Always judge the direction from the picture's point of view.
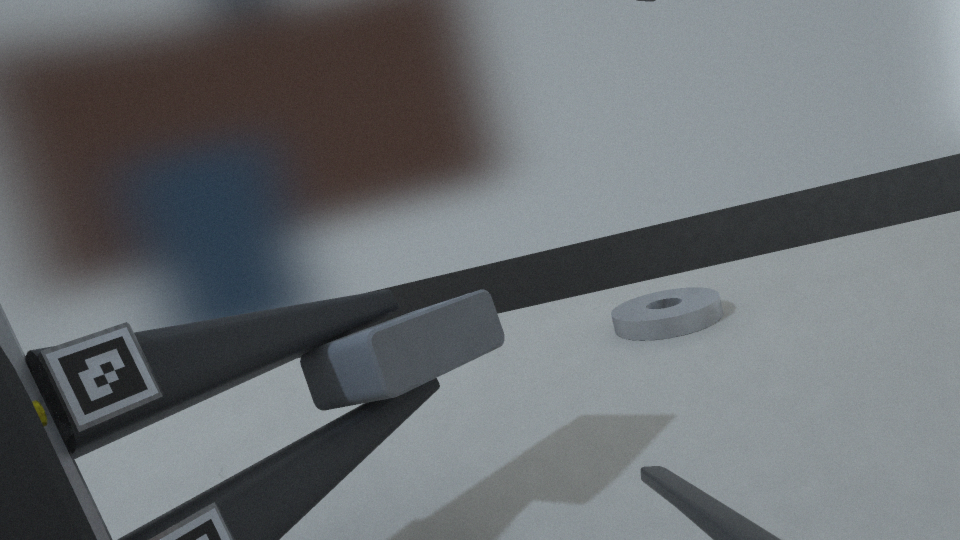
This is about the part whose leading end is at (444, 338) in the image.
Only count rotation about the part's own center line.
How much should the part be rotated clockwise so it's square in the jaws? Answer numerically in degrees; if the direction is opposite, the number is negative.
-3
